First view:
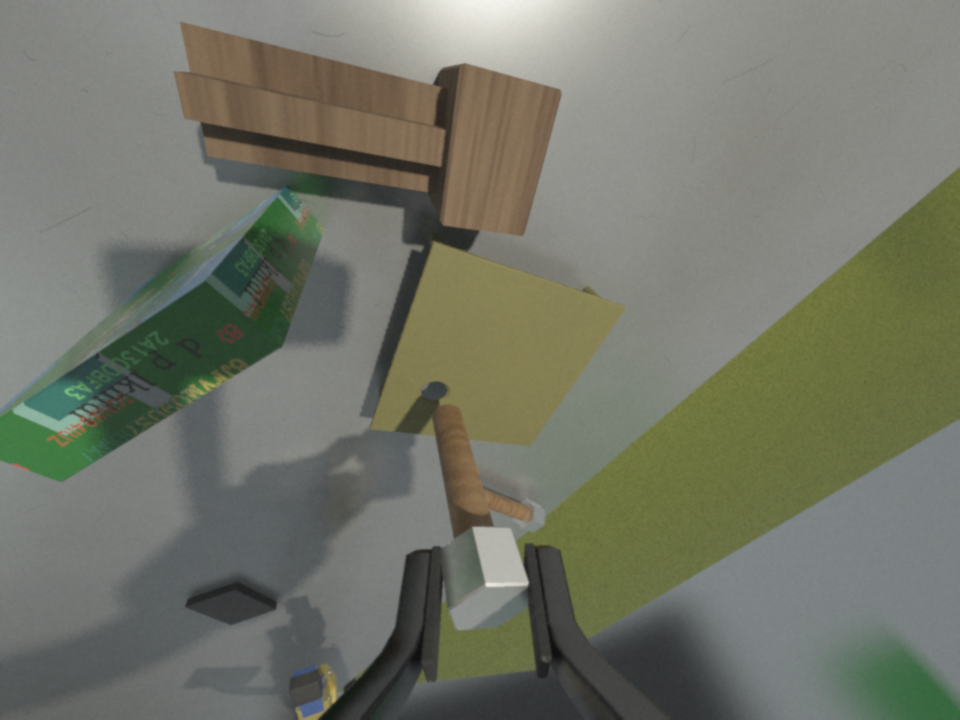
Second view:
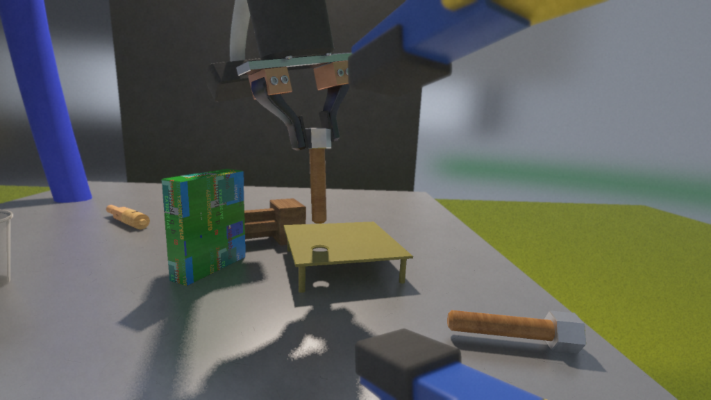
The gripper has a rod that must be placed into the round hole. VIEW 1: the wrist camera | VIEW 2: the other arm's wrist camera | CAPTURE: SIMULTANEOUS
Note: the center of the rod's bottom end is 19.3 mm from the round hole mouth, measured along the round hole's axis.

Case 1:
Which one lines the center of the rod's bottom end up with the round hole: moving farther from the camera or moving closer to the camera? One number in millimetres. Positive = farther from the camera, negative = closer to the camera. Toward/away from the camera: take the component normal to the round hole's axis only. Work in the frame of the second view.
-6.6

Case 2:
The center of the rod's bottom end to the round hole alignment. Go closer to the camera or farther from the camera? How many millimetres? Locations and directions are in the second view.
6.6 mm closer

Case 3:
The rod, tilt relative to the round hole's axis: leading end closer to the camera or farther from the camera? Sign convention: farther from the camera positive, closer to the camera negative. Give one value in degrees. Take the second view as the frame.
-5

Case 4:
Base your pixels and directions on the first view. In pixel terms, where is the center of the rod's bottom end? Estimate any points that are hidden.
[446, 412]

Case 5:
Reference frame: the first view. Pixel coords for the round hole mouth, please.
[434, 393]

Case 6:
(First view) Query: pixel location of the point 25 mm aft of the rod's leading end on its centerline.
[456, 457]

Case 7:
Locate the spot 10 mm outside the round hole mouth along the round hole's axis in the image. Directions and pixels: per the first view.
[437, 408]

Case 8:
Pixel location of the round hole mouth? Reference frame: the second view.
[320, 248]

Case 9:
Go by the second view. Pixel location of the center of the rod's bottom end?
[319, 222]

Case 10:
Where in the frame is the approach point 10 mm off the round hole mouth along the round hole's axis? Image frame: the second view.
[320, 236]

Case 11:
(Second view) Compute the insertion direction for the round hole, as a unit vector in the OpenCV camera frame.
[-0.04, 0.97, 0.22]

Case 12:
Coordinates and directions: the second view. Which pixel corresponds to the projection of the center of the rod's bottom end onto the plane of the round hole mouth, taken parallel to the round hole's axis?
[318, 245]

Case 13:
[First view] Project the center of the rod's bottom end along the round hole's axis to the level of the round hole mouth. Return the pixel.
[439, 382]

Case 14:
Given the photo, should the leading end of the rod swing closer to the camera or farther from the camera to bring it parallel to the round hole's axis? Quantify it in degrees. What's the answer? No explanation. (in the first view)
6° closer

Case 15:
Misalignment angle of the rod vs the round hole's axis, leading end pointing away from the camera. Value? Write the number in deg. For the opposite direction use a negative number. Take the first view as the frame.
+6
